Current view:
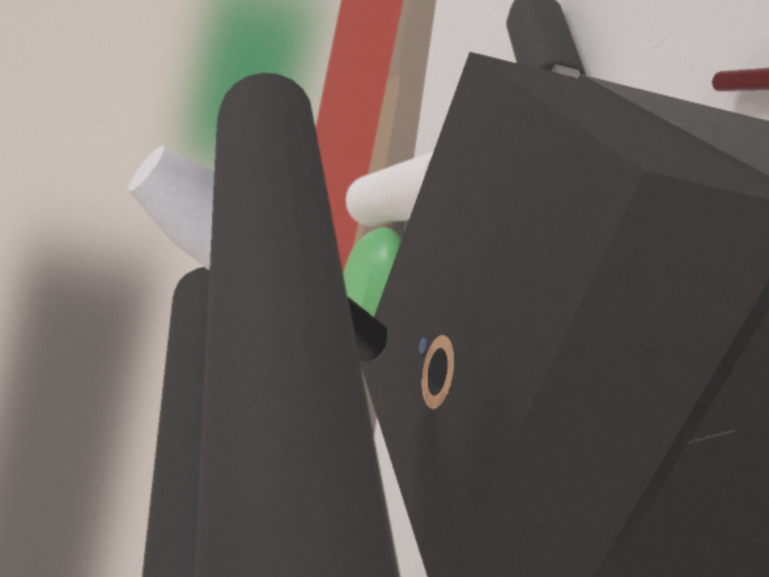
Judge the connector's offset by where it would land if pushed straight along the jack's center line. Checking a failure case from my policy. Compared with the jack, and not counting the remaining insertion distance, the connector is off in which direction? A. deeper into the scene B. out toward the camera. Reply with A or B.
A
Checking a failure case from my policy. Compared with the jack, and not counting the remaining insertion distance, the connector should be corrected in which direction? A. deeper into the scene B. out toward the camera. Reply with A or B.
B
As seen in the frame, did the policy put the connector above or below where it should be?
Above
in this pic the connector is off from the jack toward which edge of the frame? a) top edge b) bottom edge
a
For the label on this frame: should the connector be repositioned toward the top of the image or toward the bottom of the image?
Bottom
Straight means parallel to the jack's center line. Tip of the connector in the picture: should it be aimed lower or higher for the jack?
higher
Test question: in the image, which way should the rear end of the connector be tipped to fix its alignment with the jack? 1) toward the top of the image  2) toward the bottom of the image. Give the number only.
2
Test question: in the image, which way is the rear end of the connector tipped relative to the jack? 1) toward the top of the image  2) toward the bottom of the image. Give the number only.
1
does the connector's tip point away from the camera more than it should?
yes
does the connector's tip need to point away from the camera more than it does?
no
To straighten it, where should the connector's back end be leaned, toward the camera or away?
It should be leaned away from the camera.
